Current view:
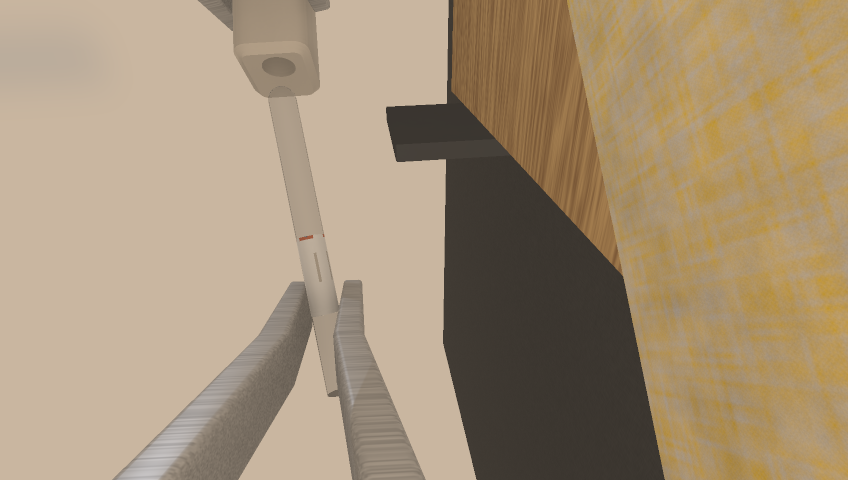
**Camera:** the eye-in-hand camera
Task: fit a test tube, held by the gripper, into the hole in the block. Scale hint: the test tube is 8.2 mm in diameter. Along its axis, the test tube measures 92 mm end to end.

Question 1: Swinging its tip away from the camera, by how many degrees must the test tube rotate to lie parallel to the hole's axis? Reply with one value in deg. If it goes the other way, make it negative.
7

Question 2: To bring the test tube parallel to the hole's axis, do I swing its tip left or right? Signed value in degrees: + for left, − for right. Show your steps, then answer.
Tip at (279, 87)
50 mm back along its center line: (312, 249)
If it were straight, that would be at (286, 249)
The difference has a component of 26.5 px right
At about 3.61 px/mm, that's 26.5 / 3.61 = 7.3 mm
Its tail end leans asin(7.3 / 50) = 8° that way, so its tip points left
Final answer: -8

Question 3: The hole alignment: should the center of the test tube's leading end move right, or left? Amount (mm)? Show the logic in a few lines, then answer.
Tip at (279, 87), hole at (278, 67)
Gap along the axis ≈ 6.9 mm
Pushed straight in, it lands at (279, 67)
Its miss has a component of 0.1 px right
Scale that way ≈ 3.45 px/mm
Offset = 0.1 / 3.45 = 0.0 mm
Final answer: 0.0 mm

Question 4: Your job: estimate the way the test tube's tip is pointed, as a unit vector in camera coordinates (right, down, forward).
[-0.21, -0.98, 0.05]
